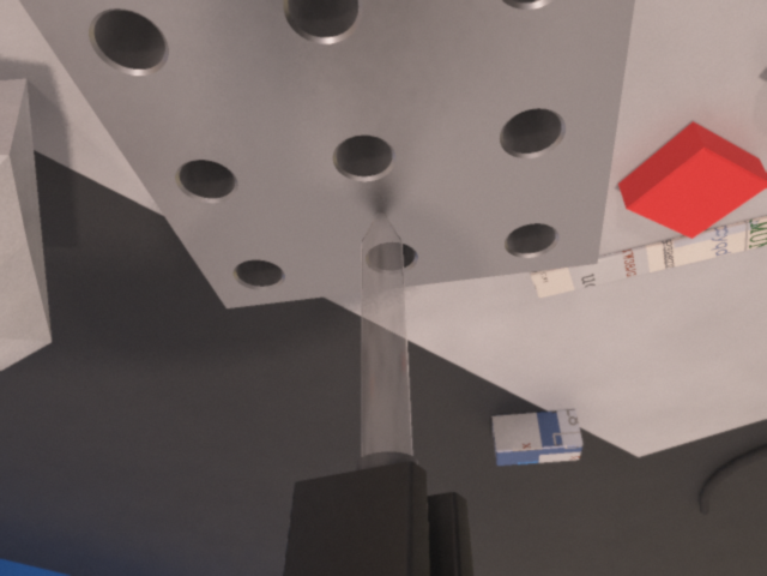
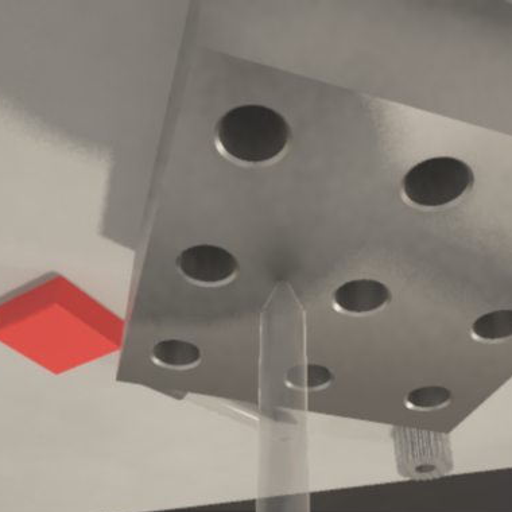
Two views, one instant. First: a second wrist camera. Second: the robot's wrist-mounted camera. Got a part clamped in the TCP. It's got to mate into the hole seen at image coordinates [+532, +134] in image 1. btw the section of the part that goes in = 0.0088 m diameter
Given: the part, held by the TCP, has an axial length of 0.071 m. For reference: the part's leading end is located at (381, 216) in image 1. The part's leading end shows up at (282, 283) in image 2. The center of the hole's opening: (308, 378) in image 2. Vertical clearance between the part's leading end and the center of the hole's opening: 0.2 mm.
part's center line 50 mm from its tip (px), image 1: (386, 430)
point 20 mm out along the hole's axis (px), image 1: (549, 212)
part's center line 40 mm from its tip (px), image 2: (282, 463)
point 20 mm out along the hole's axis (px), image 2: (310, 451)
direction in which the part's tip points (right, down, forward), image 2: [0.00, -0.84, 0.55]
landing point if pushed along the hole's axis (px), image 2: (282, 283)
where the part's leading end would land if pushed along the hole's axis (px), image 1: (380, 215)
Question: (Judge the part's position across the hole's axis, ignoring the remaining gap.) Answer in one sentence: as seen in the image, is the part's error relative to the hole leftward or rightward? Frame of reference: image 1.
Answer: Its error is leftward.
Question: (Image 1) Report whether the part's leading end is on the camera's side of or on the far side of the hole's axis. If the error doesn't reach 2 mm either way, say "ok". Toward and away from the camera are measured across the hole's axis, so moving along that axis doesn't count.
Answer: far side
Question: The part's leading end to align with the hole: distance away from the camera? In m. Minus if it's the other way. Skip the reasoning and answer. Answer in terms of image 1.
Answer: -0.018
